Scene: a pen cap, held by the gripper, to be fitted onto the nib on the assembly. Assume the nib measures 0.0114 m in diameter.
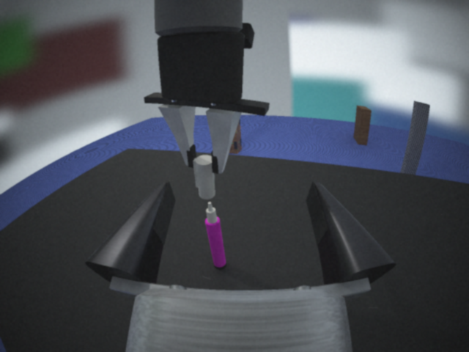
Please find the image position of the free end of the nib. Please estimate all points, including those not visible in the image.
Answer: (209, 202)
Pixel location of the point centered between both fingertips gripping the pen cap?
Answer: (204, 168)
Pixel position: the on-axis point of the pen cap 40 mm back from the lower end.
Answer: (204, 161)
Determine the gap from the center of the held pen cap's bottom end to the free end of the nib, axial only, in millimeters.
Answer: 12.9 mm
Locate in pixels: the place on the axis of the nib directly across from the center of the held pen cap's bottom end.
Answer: (207, 192)
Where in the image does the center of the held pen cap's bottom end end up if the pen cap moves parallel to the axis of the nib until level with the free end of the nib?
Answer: (208, 204)
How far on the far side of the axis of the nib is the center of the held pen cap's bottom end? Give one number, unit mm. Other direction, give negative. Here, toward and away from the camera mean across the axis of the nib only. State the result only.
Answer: -2.4
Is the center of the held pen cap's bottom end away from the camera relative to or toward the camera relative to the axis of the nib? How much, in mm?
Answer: toward, 2.4 mm
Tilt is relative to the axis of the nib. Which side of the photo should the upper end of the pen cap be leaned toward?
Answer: The left.
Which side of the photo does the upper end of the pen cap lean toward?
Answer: The right.
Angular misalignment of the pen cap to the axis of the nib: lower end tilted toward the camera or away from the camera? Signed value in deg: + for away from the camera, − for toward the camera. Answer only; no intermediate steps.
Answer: +11.2
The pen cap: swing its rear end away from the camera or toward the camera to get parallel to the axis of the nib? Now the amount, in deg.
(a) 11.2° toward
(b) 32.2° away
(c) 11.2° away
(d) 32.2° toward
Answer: c
